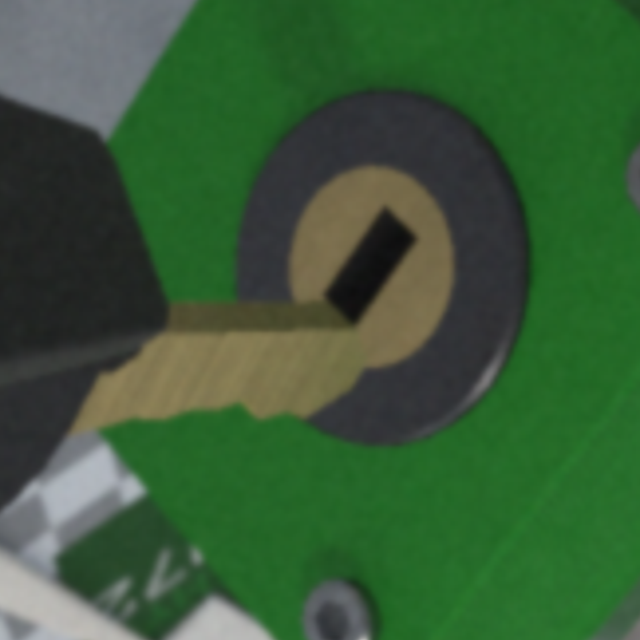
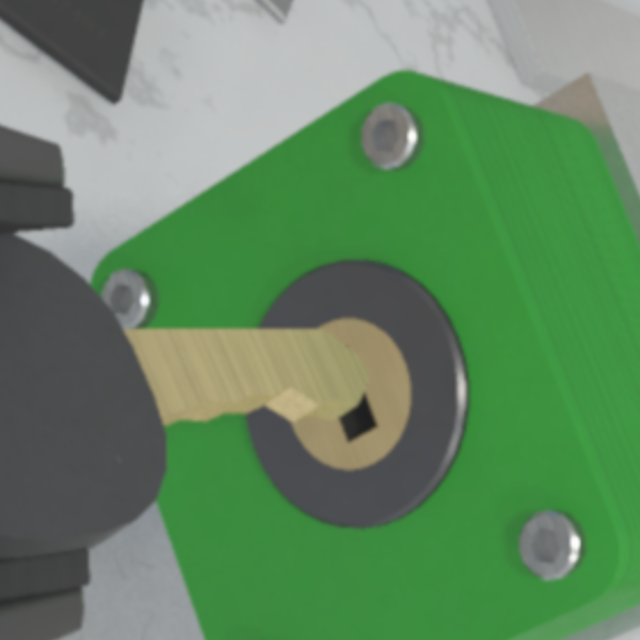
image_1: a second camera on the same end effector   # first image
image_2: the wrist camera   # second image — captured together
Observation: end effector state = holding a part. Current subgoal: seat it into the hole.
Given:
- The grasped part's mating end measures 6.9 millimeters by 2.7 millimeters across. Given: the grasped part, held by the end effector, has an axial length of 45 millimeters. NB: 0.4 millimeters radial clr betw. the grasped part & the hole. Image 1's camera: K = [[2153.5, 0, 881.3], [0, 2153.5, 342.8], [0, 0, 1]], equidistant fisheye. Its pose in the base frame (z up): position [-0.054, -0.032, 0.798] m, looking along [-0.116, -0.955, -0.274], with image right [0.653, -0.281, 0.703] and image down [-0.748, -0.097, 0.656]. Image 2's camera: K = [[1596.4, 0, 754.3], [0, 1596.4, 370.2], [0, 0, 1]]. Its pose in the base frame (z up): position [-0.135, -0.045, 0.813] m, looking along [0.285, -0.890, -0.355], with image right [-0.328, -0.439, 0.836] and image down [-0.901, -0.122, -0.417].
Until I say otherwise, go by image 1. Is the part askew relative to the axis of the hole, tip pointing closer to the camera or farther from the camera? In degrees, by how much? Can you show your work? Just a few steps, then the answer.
Tip at (344, 360)
10 mm back along its center line: (239, 365)
If it were straight, that would be at (241, 362)
The difference has a component of 2.2 px farther from the camera
At about 13.86 px/mm, that's 2.2 / 13.86 = 0.2 mm
Its back end leans asin(0.2 / 10) = 1° that way, so its tip points closer to the camera
=> closer, 1°
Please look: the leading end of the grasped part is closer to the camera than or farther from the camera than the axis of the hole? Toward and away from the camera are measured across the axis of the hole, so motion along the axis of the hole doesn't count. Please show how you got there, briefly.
Image 1: tip at (344, 360), hole at (369, 266)
Image 2: tip at (352, 376), hole at (347, 394)
Let g be the gap along the axis, d the offset away from image 1's camera, and s the offset downward in image 1
s ≈ 5.8 mm
In image 1 it looks 1.2 mm out along the axis: 0.58 g + 0.82 d - 0.03 s = 1.2
In image 2 it looks -1.4 mm across the axis (down is positive): 0.89 d + 0.45 s = -1.4
Solving: g = 8.7 mm, d = -4.5 mm
=> closer
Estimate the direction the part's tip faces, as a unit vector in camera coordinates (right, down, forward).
[0.38, -0.02, 0.92]
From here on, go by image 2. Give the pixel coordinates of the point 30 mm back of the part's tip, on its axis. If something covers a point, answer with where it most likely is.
(50, 388)
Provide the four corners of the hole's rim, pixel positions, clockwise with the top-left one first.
(317, 361), (347, 344), (378, 426), (348, 443)
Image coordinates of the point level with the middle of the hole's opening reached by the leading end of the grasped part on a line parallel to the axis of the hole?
(418, 375)
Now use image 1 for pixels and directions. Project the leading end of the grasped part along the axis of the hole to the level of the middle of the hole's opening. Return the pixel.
(426, 359)
